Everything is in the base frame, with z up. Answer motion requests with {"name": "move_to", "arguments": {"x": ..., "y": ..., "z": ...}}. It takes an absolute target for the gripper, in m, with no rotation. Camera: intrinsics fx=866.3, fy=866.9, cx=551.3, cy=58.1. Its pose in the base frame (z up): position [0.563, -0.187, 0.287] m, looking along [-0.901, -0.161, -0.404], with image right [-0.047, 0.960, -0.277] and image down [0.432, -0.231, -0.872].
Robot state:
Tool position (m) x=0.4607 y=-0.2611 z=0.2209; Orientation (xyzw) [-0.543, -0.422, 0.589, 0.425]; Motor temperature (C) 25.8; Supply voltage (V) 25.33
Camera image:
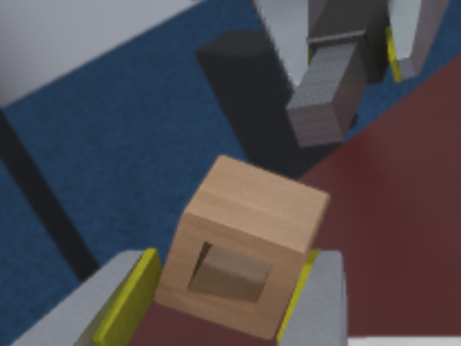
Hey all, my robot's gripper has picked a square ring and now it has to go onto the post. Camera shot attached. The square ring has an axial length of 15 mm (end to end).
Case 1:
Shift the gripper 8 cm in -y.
{"name": "move_to", "arguments": {"x": 0.4607, "y": -0.3411, "z": 0.2209}}
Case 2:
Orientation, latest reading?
[-0.543, -0.422, 0.589, 0.425]
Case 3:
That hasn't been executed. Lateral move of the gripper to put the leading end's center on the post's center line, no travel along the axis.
{"name": "move_to", "arguments": {"x": 0.4606, "y": -0.2582, "z": 0.2213}}
